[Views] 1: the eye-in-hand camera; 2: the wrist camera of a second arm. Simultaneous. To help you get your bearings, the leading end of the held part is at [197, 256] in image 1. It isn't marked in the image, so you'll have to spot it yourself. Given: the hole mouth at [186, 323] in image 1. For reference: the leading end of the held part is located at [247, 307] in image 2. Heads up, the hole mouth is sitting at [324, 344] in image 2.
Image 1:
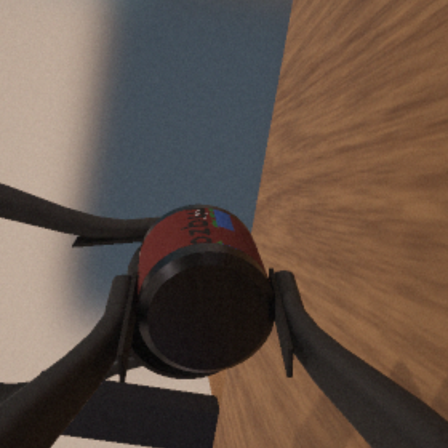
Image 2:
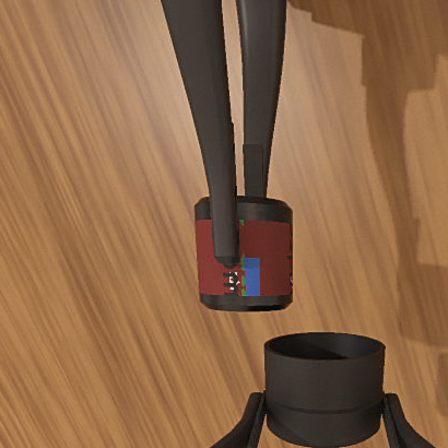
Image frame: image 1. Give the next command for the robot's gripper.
Swing the held part's back end 3.1° to the left, pivoting on its leading end. Shift the held part 3 mm to the left and 26 mm further from the camera. Then slide it straight in.
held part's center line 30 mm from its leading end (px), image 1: [207, 315]
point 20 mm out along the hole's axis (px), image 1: [187, 363]
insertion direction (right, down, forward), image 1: [-0.05, -0.44, 0.90]
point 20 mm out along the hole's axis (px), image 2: [325, 280]
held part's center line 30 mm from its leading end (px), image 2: [244, 207]
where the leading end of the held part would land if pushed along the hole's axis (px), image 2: [248, 339]
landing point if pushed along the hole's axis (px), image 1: [197, 240]
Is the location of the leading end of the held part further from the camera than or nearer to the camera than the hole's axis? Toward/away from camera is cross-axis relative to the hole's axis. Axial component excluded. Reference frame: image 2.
further
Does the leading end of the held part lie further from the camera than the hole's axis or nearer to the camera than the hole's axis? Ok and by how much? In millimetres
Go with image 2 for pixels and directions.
further, 8 mm
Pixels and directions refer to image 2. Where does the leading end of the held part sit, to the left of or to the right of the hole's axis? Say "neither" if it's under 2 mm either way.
left
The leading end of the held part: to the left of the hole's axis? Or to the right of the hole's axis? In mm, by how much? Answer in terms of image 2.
left, 25 mm
